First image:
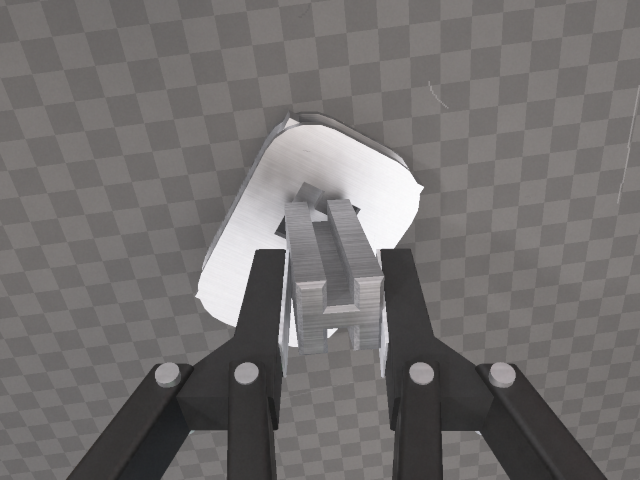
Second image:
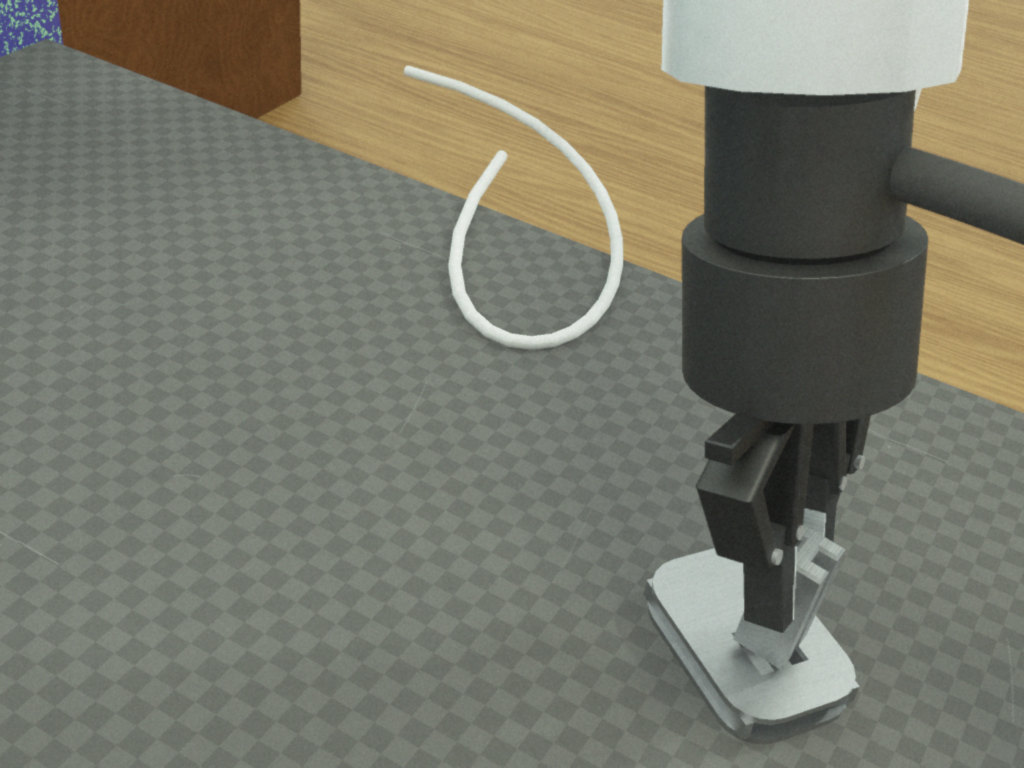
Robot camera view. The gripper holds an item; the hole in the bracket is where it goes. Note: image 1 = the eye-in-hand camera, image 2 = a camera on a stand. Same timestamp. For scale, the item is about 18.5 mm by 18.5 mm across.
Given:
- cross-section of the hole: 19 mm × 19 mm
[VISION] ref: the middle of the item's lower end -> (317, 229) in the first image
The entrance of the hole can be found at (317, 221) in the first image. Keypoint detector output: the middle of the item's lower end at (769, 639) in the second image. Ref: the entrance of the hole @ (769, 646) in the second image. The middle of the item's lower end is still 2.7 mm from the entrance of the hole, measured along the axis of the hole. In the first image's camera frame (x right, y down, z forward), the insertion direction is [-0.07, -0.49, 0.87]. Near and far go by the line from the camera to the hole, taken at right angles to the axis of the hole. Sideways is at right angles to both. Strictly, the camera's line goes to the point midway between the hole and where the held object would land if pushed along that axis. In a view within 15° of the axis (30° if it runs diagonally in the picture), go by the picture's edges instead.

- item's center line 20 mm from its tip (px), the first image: (325, 260)
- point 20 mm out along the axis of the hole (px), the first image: (322, 256)
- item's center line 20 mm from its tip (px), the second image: (784, 602)
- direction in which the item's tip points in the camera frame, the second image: [-0.12, 0.73, 0.67]
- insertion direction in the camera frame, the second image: [-0.09, 0.78, 0.62]
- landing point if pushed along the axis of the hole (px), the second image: (767, 644)
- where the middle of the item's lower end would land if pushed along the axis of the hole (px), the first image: (316, 224)

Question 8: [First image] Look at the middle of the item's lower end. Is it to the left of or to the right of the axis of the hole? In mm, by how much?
0.3 mm left

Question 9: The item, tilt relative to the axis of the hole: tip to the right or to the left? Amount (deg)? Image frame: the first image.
3° left

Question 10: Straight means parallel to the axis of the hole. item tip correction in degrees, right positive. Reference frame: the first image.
3

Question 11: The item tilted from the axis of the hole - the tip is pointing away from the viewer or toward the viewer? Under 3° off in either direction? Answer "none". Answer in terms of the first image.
away

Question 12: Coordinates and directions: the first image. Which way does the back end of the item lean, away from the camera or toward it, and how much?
Toward the camera, 4 degrees.

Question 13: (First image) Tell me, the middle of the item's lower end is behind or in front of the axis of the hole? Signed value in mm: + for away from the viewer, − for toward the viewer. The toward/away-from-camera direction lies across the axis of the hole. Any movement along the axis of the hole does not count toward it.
1.1

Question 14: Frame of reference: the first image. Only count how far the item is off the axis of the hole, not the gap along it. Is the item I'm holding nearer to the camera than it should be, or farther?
It's farther than it should be.

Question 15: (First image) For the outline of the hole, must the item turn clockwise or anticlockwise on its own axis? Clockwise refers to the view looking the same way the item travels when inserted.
clockwise
